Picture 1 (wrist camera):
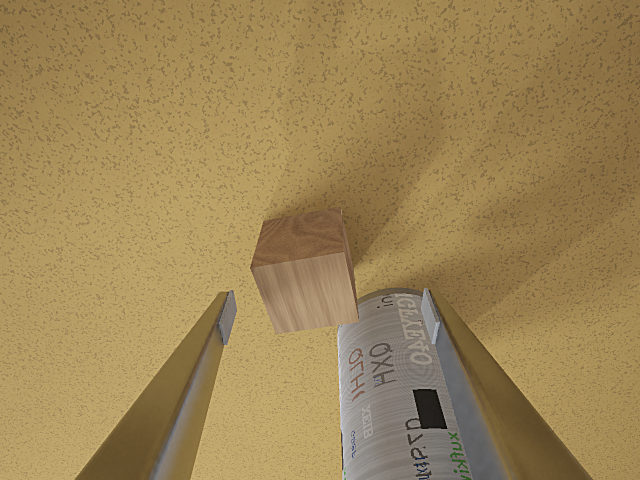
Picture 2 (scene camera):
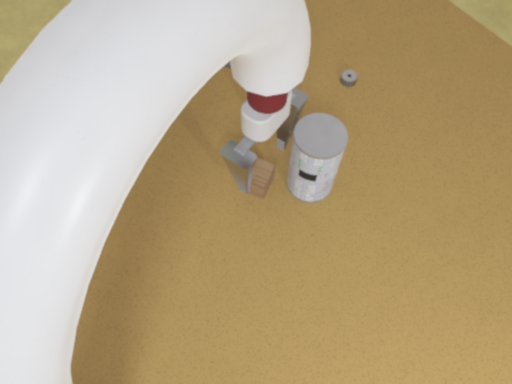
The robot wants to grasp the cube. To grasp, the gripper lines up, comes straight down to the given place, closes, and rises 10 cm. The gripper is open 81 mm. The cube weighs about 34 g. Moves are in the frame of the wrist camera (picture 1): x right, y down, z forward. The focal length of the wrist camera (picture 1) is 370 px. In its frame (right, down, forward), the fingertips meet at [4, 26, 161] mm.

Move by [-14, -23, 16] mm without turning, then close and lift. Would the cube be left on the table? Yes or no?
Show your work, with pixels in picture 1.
Open fingertips: [213, 247] and [382, 245]
Their height above the table: 10 mm
Way in: clear.
The fingers overlap it by 29 mm from their tips.
Width at the pads: 41 mm
Once gripped, the pads press on it about 10° from head-on.
Weight: about 34 g
Center of mass: [309, 269], 6 mm horizontally from the middle of where it's gripped
The pads can hold that.
Answer: No

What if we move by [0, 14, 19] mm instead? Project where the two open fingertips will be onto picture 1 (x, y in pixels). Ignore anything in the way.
[244, 322] and [411, 321]

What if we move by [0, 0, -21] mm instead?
[222, 308] and [438, 307]

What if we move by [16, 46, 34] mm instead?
[280, 377] and [435, 376]

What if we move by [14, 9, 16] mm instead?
[272, 312] and [442, 311]

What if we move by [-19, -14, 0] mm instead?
[193, 267] and [379, 265]

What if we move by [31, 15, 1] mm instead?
[306, 333] and [492, 332]
